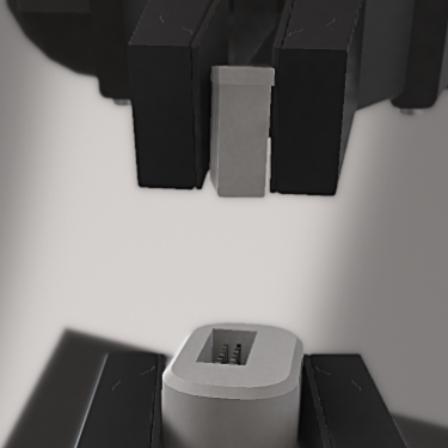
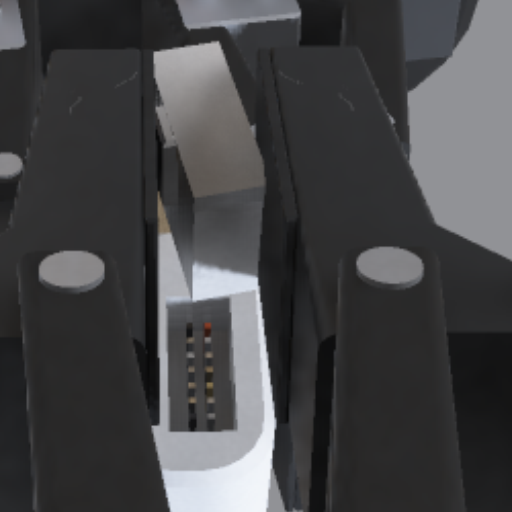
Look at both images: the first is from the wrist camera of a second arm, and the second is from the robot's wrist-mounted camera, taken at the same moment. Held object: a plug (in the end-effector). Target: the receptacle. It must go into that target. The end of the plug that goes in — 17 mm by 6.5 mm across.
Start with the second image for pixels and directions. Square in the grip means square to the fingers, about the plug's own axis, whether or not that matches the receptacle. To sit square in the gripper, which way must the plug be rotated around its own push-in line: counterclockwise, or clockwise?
It must be rotated clockwise, by 12.2 degrees.
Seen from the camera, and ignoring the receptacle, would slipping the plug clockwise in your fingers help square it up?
Yes
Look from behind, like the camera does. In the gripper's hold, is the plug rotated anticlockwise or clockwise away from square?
It's rotated anticlockwise by 12.2 degrees.
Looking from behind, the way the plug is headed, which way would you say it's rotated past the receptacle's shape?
Counterclockwise.
